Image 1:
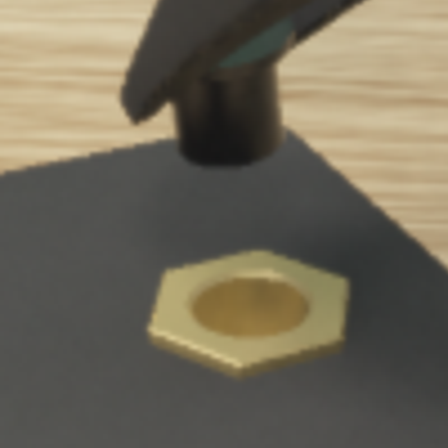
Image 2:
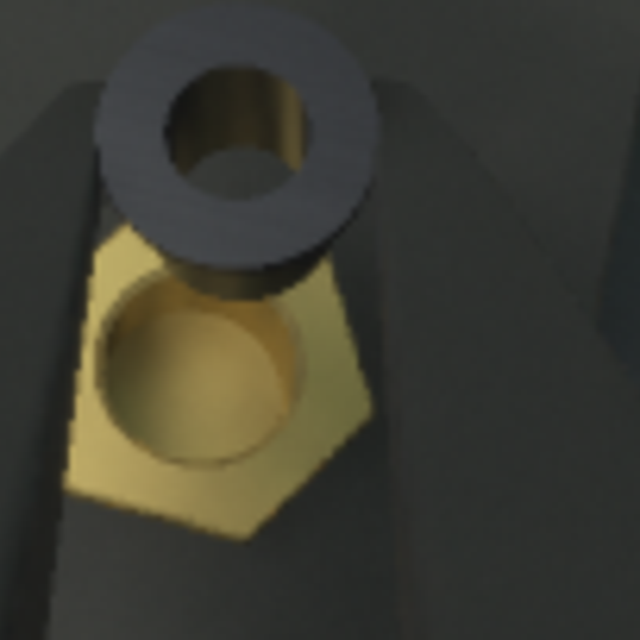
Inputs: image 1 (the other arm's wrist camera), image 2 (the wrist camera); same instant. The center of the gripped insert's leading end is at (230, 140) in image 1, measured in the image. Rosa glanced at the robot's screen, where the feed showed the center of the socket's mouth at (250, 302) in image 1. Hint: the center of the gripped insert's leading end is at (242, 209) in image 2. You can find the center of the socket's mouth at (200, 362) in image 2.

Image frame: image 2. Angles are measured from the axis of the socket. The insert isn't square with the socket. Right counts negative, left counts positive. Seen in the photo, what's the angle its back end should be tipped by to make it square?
-6°

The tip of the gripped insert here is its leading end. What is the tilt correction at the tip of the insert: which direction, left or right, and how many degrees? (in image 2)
Left, 6°

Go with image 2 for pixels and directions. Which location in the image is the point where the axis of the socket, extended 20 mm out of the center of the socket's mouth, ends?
(217, 300)

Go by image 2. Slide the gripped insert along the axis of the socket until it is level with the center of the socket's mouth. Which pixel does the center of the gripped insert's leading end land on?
(218, 297)

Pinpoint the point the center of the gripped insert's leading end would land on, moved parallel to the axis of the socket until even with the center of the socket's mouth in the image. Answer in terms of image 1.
(233, 282)

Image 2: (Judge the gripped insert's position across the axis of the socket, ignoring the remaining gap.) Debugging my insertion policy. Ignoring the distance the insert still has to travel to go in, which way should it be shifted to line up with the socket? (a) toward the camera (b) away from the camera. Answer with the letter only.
a

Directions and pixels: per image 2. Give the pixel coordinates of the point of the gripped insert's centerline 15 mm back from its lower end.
(238, 145)

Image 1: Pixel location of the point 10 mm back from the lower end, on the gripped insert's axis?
(223, 81)

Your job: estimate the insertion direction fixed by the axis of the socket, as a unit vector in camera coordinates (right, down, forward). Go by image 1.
[0.02, 0.86, 0.51]

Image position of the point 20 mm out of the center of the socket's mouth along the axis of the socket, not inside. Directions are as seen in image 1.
(249, 189)

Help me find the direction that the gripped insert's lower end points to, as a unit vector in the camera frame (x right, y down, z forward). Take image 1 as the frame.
[0.11, 0.82, 0.56]

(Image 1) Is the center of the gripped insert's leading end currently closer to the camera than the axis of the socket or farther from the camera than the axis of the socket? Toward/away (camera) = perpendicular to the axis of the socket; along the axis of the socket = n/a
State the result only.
Farther
